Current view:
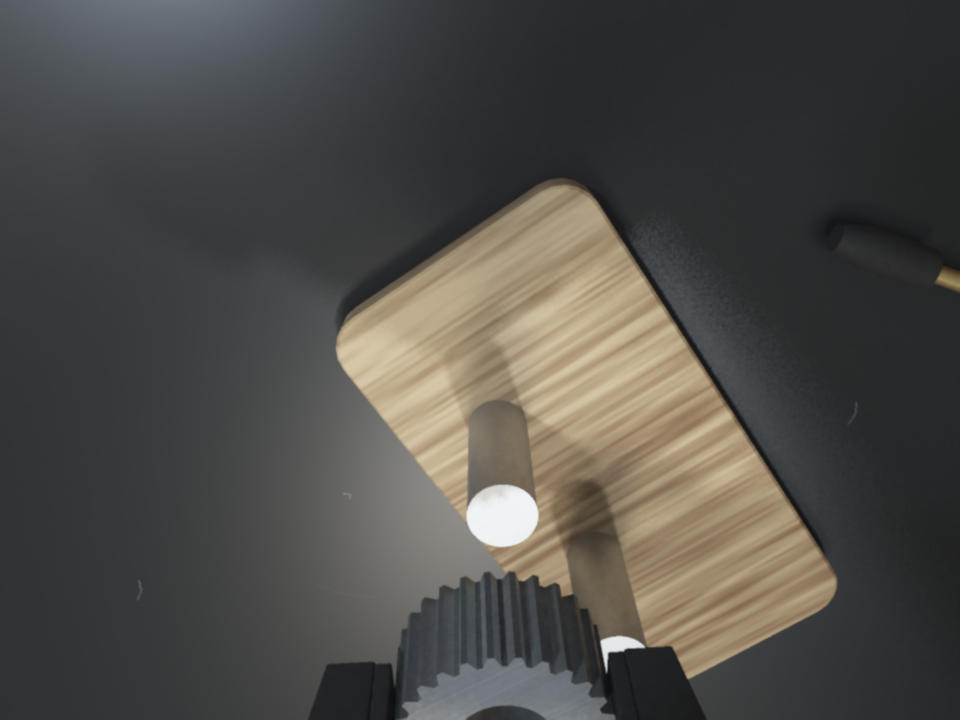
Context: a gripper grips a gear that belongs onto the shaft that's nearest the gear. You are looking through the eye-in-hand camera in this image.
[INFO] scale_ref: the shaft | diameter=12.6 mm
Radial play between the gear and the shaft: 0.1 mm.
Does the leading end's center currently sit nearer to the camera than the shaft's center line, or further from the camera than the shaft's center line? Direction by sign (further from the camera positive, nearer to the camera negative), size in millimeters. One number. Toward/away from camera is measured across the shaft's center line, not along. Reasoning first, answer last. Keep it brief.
Leading end at (499, 651), shaft at (502, 516)
Gap along the axis ≈ 37.6 mm
Pushed straight on, it lands at (494, 510)
Its miss has a component of 6.2 px nearer to the camera
Scale that way ≈ 4.92 px/mm
Offset = 6.2 / 4.92 = 1.3 mm
Answer: -1.3
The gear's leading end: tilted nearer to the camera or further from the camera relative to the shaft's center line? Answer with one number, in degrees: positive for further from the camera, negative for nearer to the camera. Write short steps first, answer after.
Leading end at (499, 651)
10 mm back along its center line: (502, 707)
If it were straight, that would be at (501, 703)
The difference has a component of 5.2 px further from the camera
At about 6.18 px/mm, that's 5.2 / 6.18 = 0.8 mm
Its rear end leans asin(0.8 / 10) = 5° that way, so its leading end points nearer to the camera
Answer: -5
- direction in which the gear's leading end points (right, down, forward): [-0.02, -0.44, 0.90]
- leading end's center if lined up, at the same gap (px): (509, 658)
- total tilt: 5°
